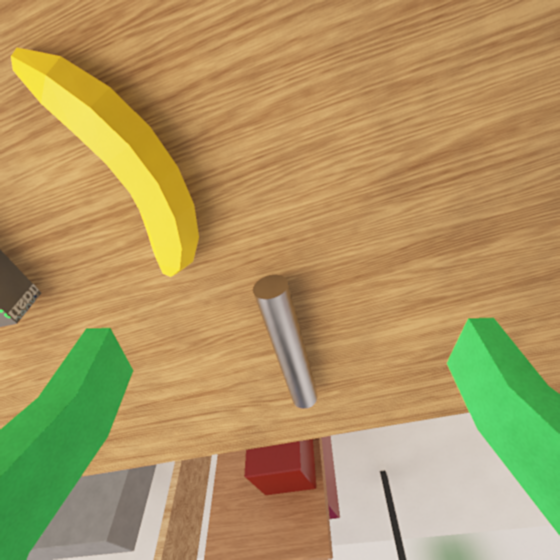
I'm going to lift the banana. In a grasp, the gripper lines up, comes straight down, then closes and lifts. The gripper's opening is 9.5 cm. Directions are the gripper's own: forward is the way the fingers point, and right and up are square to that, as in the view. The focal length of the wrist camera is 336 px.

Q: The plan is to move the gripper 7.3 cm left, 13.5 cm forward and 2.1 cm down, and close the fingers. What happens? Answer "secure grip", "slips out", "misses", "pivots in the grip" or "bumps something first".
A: secure grip

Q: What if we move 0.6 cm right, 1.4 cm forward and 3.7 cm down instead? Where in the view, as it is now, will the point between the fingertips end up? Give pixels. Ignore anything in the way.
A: [303, 376]

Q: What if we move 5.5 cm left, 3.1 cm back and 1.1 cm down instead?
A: [62, 487]

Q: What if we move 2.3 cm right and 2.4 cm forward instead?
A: [356, 288]

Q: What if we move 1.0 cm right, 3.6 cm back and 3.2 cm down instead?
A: [332, 532]

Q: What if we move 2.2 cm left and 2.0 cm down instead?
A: [220, 387]

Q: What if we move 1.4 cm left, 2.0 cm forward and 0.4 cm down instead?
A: [245, 308]

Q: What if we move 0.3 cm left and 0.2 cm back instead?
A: [278, 353]
